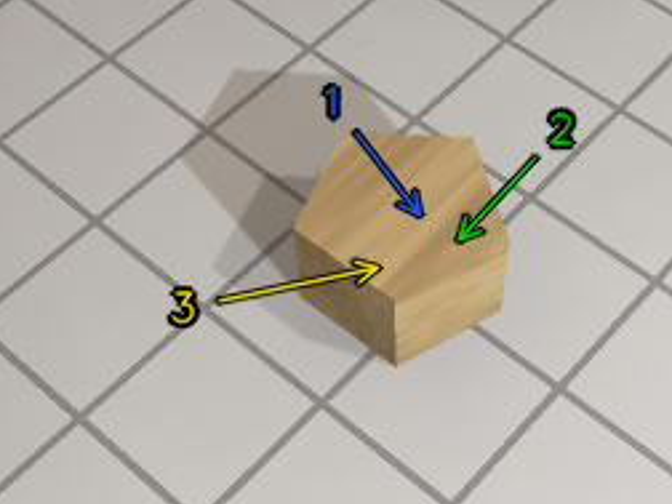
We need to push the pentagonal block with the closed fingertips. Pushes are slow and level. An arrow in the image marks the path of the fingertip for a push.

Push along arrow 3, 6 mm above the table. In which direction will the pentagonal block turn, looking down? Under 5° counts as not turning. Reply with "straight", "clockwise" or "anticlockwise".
straight
